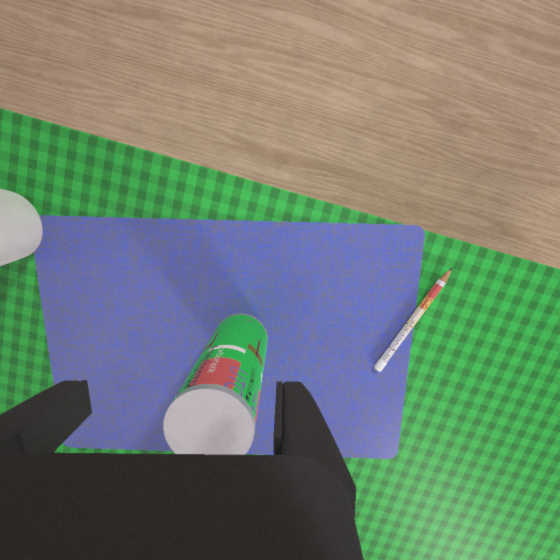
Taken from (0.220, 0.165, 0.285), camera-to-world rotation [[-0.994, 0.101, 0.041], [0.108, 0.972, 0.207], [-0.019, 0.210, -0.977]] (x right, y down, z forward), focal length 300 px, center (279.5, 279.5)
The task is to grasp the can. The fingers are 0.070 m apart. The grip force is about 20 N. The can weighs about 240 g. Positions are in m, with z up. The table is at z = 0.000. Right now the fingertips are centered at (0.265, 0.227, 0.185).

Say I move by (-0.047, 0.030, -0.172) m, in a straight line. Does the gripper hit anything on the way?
Yes.

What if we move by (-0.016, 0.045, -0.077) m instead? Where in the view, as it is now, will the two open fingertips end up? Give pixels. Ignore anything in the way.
(205, 386) and (312, 386)

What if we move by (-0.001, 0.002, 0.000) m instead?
(93, 400) and (279, 402)

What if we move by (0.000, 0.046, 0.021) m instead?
(84, 551) and (289, 554)

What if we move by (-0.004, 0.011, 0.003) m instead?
(102, 425) and (289, 427)

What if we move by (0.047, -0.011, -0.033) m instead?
(33, 344) and (178, 344)

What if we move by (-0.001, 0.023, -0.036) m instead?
(148, 393) and (285, 394)

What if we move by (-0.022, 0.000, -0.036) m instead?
(179, 349) and (323, 350)
